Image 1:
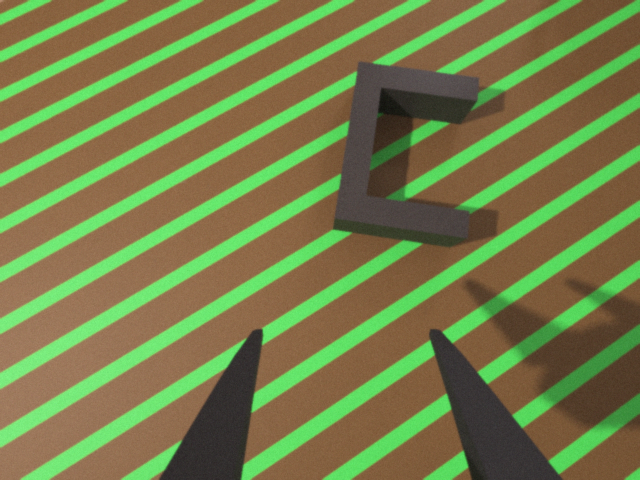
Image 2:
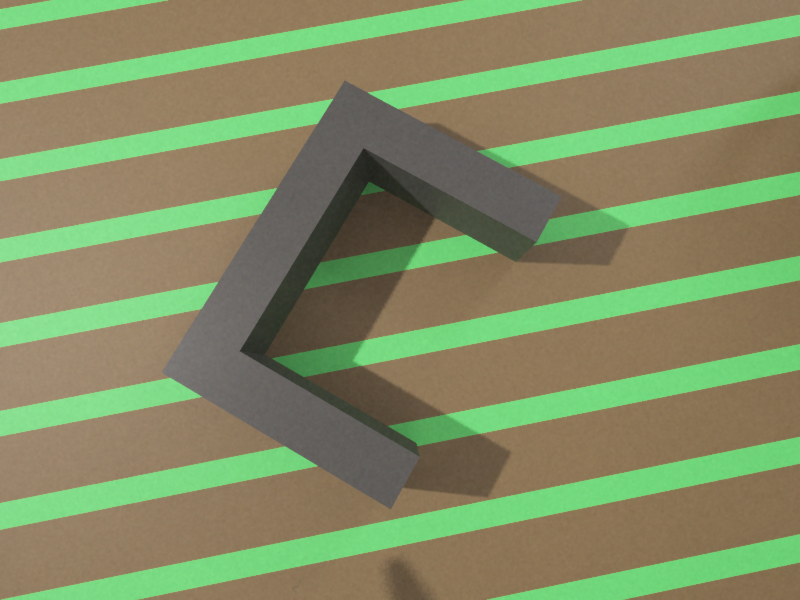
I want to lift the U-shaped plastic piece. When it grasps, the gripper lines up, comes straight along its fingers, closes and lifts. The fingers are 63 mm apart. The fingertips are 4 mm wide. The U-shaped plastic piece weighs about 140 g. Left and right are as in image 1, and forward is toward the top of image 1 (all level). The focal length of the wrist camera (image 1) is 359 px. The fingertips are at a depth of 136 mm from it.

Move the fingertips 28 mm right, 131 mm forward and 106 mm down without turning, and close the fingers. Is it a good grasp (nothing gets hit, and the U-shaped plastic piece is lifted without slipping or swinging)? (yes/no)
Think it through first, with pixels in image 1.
Open fingertips: (328, 144) and (413, 144)
Their height above the table: 13 mm
Way in: clear.
The fingers overlap it by 29 mm from their tips.
Width at the pads: 21 mm
Once gripped, the pads press on it head-on.
Weight: about 140 g
Center of mass: (389, 152)
The pads can hold that.
Answer: yes
